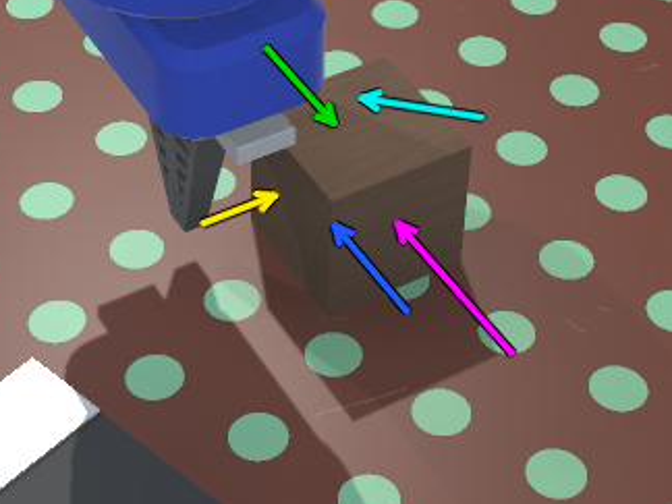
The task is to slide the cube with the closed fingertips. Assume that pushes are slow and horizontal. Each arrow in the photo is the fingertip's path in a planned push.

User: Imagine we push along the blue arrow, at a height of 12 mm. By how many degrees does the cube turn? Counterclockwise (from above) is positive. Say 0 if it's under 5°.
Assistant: -19
